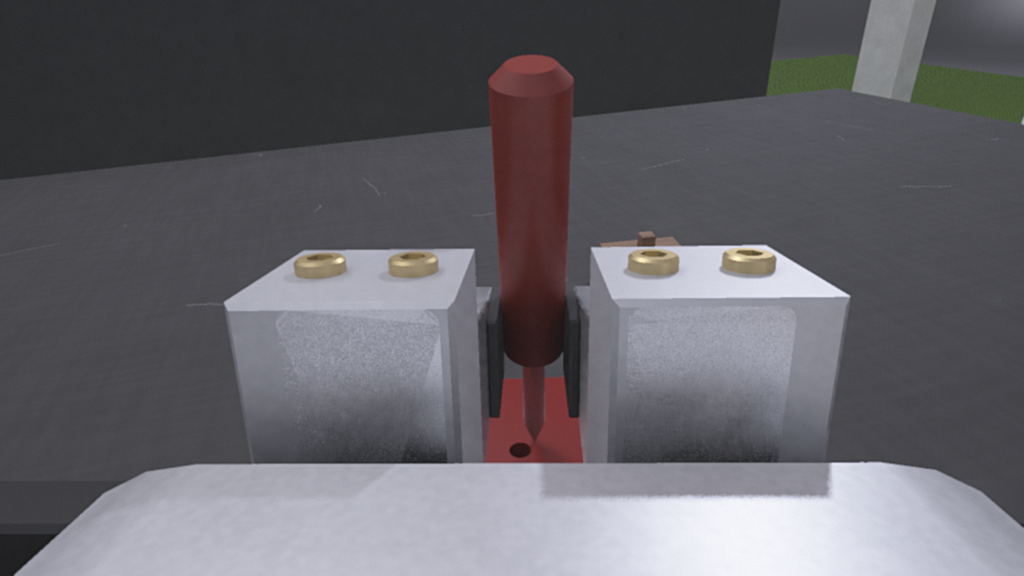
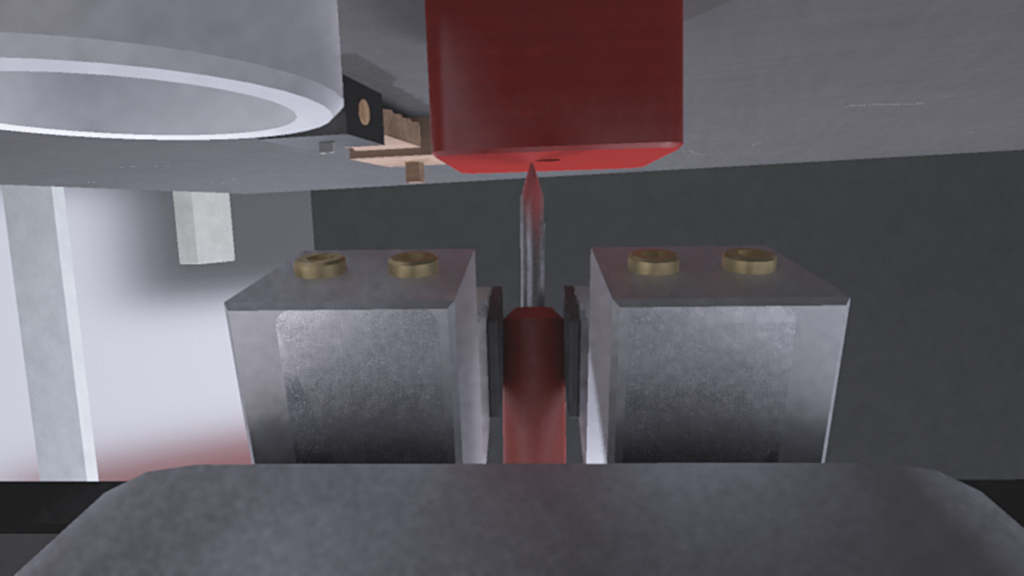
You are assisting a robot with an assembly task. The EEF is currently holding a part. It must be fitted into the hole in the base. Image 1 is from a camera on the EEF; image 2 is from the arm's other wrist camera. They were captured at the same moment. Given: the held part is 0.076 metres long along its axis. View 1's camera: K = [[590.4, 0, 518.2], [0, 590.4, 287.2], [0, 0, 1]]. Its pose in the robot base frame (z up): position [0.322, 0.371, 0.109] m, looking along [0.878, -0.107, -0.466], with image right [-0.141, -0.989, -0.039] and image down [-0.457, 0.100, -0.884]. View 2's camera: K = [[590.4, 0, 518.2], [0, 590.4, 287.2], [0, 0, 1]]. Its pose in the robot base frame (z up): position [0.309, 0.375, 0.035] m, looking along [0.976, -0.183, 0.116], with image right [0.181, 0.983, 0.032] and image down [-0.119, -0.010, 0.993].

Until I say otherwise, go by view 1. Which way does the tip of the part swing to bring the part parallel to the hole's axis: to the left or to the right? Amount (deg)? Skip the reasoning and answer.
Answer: Right, 1 deg
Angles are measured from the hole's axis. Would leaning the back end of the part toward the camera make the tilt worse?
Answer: Yes
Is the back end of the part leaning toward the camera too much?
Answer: Yes
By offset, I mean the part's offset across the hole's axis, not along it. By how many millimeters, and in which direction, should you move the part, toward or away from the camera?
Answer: 2.4 mm toward the camera
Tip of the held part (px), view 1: (534, 440)
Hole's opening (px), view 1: (520, 450)
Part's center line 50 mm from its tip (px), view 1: (532, 237)
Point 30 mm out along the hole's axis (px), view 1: (513, 321)
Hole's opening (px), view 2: (548, 160)
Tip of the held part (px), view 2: (531, 163)
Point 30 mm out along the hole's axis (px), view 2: (553, 332)
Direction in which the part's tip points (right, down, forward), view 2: [-0.01, -1.00, 0.09]
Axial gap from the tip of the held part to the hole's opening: 0.2 mm
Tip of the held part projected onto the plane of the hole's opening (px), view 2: (531, 162)
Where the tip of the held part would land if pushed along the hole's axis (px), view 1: (534, 441)
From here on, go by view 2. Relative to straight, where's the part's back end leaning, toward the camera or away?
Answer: It's leaning toward the camera.
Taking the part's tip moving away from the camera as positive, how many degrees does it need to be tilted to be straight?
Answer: -12°
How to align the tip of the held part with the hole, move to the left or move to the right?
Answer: Right
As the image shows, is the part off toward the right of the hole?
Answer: No
